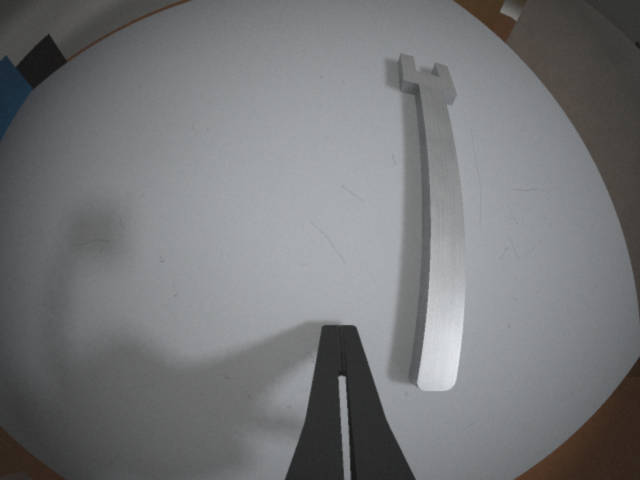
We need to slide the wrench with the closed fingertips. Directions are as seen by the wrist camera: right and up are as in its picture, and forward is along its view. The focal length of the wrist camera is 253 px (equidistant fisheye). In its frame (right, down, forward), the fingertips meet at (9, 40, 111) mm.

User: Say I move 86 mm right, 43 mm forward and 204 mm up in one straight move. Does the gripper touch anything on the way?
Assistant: No.
